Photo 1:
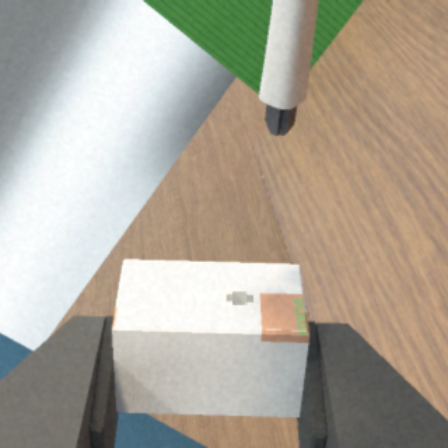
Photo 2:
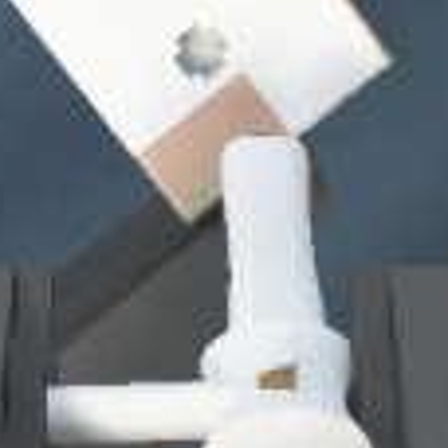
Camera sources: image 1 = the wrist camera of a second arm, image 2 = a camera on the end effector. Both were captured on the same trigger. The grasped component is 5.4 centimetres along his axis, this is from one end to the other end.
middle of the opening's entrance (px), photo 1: (239, 298)
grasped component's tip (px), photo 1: (278, 131)
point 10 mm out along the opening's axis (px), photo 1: (243, 239)
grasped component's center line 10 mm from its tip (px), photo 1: (288, 57)
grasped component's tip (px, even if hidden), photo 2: (262, 152)
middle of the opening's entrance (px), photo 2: (201, 51)
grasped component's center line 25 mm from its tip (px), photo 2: (272, 272)
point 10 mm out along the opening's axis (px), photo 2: (212, 71)
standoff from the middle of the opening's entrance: 26 mm
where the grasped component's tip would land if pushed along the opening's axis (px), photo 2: (227, 93)
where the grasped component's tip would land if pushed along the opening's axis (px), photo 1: (264, 300)
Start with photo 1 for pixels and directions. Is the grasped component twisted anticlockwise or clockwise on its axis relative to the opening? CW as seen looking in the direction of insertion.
clockwise
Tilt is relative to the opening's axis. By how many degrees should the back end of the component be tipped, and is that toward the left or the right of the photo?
3°, toward the left.
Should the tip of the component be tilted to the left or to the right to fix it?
The tip should be tilted to the right.
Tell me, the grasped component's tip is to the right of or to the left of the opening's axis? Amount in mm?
4 mm right
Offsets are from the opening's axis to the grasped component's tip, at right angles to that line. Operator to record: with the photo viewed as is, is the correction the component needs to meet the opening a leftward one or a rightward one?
Leftward
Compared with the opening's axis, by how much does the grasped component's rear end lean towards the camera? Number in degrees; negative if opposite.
8
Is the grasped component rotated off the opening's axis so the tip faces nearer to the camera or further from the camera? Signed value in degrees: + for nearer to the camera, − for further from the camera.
-8
